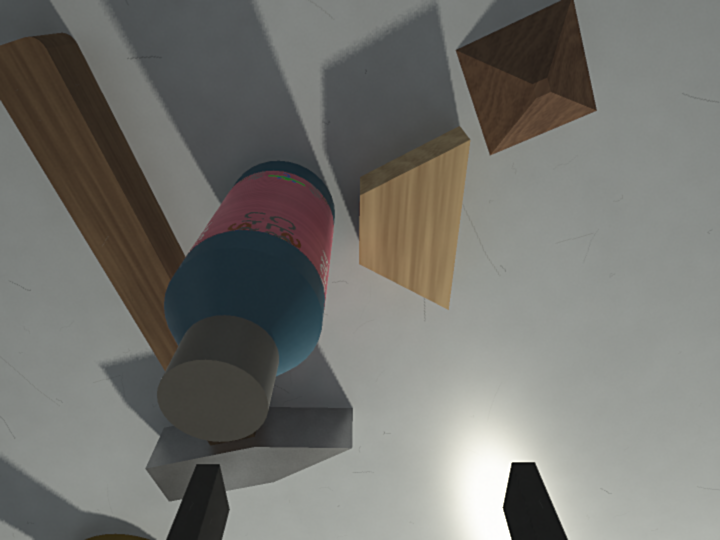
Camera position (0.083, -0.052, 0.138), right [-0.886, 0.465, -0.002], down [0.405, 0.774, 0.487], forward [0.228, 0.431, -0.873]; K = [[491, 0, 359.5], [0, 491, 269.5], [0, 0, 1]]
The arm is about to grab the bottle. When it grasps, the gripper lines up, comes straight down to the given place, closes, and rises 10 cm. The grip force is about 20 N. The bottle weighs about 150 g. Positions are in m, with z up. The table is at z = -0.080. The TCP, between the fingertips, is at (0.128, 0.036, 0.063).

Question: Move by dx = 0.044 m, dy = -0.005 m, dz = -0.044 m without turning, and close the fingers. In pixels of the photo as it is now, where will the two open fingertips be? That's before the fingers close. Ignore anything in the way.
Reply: (135, 401) and (335, 400)

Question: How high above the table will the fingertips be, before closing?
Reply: 0.099 m

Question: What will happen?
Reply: A finger catches its edge, and pushes it aside.

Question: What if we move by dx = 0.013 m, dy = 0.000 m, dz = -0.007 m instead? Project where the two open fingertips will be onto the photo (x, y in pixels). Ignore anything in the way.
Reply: (188, 478) and (448, 477)

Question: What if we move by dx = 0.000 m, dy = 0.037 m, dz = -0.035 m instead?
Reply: (316, 458) and (516, 456)

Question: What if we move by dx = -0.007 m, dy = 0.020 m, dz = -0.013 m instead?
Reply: (301, 479) and (544, 477)

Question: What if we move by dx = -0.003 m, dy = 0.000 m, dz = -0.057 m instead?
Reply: (272, 335) and (469, 334)
